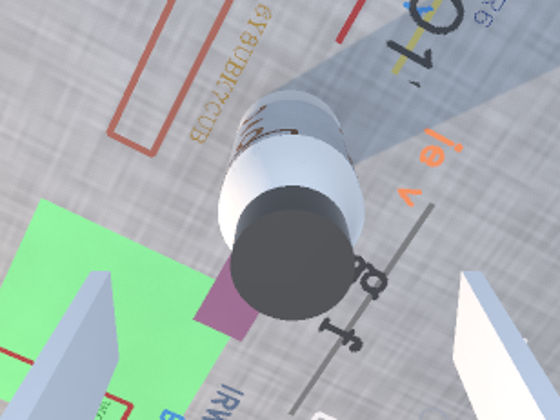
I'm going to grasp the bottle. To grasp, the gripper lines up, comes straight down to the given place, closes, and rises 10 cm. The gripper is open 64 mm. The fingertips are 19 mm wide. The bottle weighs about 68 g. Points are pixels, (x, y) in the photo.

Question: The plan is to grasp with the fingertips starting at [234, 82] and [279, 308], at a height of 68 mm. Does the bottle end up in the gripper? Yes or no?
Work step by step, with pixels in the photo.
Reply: Way in: clear.
The fingers overlap it by 23 mm from their tips.
Width at the pads: 33 mm
Once gripped, the pads press on it about 25° from head-on.
Weight: about 68 g
Center of mass: [290, 182], 7 mm horizontally from the middle of where it's gripped
The pads can hold that.
Answer: Yes
